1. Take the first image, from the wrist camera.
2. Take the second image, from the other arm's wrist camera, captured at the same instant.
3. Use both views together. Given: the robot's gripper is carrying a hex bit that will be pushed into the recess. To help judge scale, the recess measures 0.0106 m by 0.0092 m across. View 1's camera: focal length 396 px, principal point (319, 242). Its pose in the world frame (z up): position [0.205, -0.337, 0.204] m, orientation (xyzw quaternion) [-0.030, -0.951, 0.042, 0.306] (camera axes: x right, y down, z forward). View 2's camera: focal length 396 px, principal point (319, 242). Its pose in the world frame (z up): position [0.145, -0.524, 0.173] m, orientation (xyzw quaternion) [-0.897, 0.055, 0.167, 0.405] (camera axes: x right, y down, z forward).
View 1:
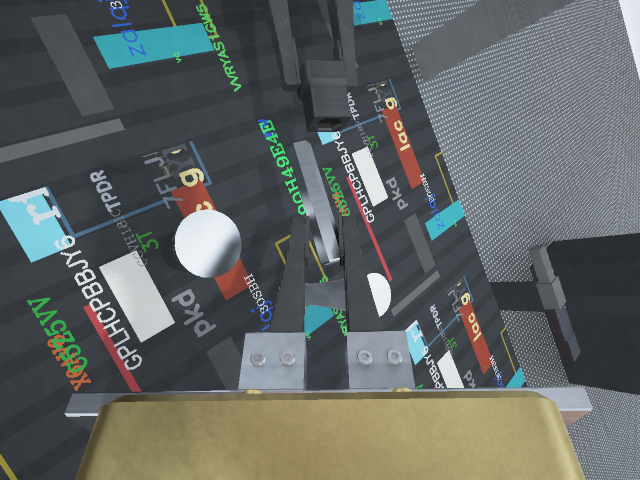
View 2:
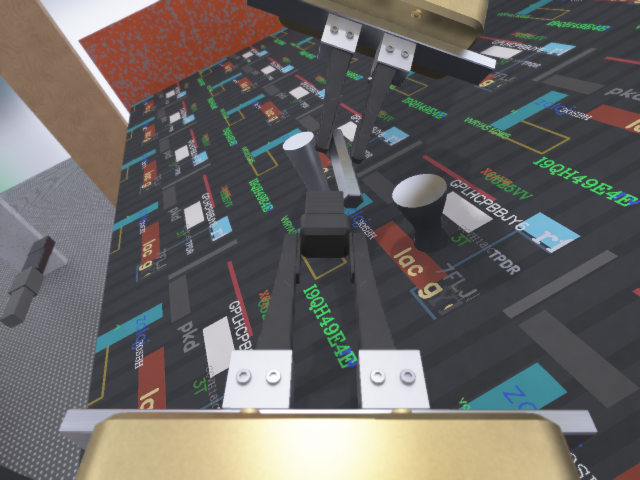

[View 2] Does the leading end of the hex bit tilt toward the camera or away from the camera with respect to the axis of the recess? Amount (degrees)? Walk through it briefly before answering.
Leading end at (353, 202)
30 mm back along its center line: (340, 158)
If it were straight, that would be at (349, 160)
The difference has a component of 3.5 px toward the camera
At about 1.76 px/mm, that's 3.5 / 1.76 = 2.0 mm
Its back end leans asin(2.0 / 30) = 4° that way, so its leading end points away from the camera
=> 4 deg away
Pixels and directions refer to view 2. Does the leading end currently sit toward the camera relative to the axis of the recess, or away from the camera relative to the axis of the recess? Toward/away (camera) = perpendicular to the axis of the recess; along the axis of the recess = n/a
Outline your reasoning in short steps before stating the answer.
View 2: leading end at (353, 202), recess at (324, 203)
View 1: leading end at (298, 145), recess at (328, 124)
Let g be the gap along the axis, d the offset away from view 2's camera, and s the offset to the right in view 2
s ≈ 11.8 mm
In view 2 it looks 0.6 mm out along the axis: 0.66 g - 0.75 d + 0.04 s = 0.6
In view 1 it looks 5.8 mm out along the axis: 0.91 g + 0.37 d - 0.16 s = 5.8
Solving: g = 6.3 mm, d = 5.3 mm
=> Away
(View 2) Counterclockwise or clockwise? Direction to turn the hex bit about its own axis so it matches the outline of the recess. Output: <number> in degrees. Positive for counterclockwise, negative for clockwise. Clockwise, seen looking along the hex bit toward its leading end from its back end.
-8
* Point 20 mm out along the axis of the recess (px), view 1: (335, 173)
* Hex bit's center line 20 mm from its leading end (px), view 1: (312, 192)
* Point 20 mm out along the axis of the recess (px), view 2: (324, 173)
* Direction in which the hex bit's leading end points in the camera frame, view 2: [0.14, 0.76, -0.64]
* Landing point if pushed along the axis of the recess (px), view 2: (353, 211)
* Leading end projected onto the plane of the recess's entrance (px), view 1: (296, 130)
